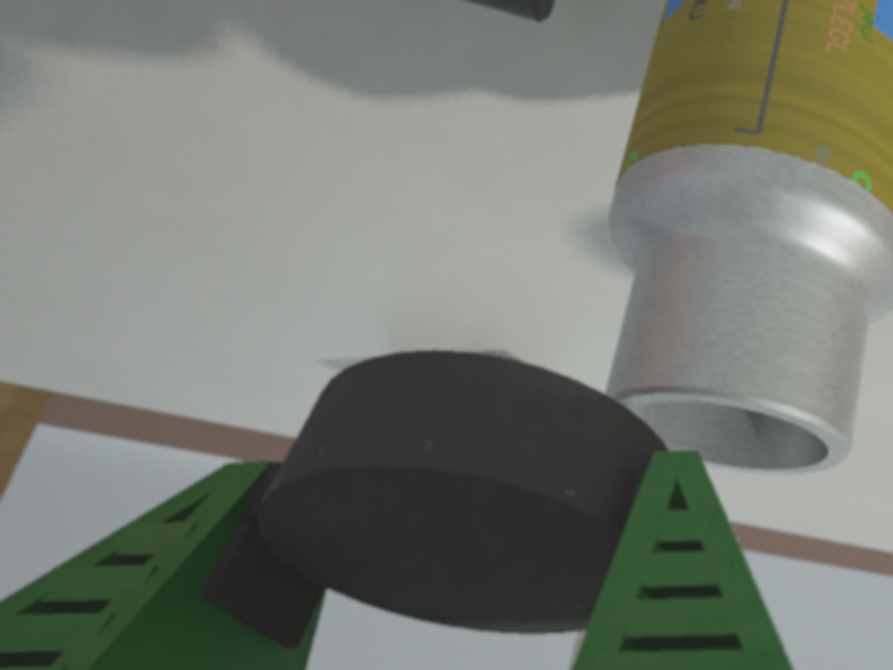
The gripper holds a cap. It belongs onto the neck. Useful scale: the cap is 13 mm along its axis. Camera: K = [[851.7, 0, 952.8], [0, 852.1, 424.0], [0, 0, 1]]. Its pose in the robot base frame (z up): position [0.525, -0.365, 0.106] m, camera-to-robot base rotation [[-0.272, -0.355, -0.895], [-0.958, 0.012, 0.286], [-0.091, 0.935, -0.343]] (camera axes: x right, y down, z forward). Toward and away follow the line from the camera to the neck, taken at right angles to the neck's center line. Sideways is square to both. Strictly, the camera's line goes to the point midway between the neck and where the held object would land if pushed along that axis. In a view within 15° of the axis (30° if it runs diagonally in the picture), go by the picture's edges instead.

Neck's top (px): (728, 438)
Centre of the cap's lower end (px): (509, 455)
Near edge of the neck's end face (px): (750, 403)
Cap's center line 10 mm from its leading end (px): (479, 540)
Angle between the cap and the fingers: 0 deg
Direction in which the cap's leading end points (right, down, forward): [-0.02, -0.80, 0.59]
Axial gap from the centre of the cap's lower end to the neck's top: 7.9 mm
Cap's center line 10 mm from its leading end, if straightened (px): (482, 549)
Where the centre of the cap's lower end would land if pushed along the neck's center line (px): (528, 387)
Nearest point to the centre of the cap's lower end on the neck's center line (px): (716, 501)

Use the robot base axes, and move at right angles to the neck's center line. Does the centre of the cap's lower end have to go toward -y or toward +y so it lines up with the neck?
-y

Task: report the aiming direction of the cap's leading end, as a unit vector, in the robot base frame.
[-0.24, 0.18, -0.95]

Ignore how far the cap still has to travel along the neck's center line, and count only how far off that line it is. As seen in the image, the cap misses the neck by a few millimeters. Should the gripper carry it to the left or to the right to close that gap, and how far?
To the right, 22.2 mm

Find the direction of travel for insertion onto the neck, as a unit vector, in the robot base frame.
[0.00, 0.00, -1.00]

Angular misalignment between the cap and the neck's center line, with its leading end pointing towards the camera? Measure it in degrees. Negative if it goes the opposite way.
-17

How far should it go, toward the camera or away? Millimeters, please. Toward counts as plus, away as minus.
-3.7 mm

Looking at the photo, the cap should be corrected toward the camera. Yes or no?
No
